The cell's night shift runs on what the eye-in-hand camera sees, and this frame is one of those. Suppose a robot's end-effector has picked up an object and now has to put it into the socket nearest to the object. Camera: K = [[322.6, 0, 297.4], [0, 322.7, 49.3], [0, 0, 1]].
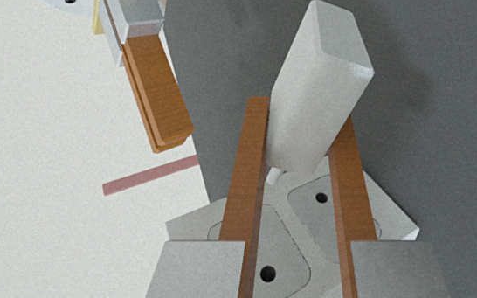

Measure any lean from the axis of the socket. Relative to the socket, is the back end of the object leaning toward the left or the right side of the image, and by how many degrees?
Toward the right side, 15 degrees
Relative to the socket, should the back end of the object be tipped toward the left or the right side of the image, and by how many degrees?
Toward the left side, 15 degrees
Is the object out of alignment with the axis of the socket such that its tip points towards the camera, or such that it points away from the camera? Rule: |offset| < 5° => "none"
none
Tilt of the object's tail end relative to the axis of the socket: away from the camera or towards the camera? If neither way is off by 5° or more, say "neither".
neither
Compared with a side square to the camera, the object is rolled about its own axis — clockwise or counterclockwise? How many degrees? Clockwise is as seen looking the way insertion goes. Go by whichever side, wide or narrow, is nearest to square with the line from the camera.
counterclockwise, 17°
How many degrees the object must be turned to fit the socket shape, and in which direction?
32° counterclockwise
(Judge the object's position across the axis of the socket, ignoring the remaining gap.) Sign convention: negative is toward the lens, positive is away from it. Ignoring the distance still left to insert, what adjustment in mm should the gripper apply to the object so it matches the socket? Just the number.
-9.5
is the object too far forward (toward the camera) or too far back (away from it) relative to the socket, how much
too far back, 9.5 mm
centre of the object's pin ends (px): (273, 160)
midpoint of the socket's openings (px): (257, 252)
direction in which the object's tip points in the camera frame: [-0.37, 0.81, 0.46]
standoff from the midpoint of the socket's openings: 43.8 mm
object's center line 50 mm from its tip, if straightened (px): (286, 45)
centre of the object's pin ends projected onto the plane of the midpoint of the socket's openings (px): (265, 231)
